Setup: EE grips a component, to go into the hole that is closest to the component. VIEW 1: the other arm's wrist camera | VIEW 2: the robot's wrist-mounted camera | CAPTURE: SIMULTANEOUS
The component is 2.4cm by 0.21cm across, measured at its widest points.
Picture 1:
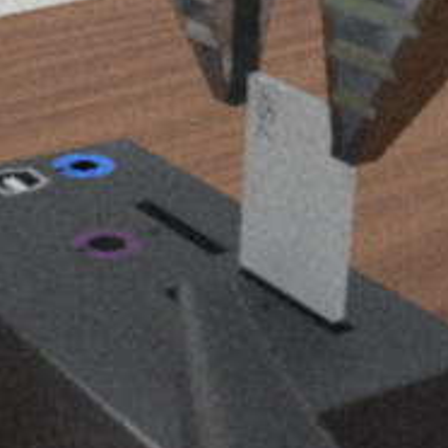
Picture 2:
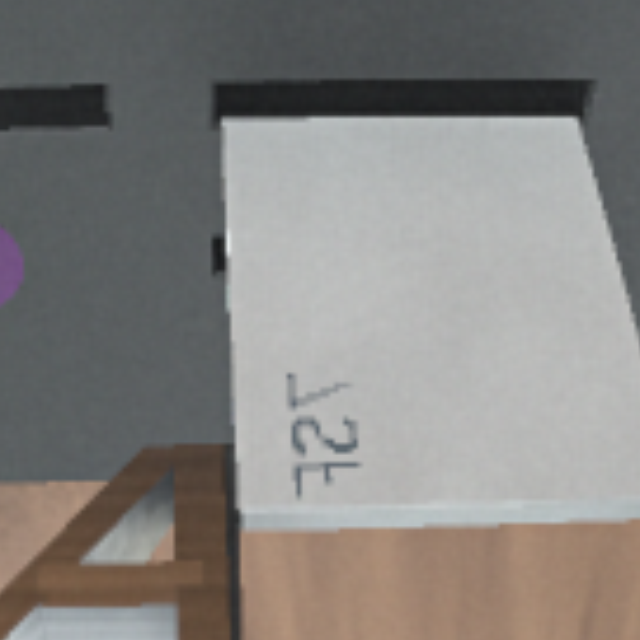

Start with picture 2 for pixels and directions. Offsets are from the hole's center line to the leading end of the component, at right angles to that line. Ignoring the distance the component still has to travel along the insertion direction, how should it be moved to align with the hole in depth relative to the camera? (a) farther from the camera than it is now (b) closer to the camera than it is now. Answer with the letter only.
b
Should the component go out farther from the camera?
No
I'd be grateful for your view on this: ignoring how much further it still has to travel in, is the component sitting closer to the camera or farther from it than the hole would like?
farther
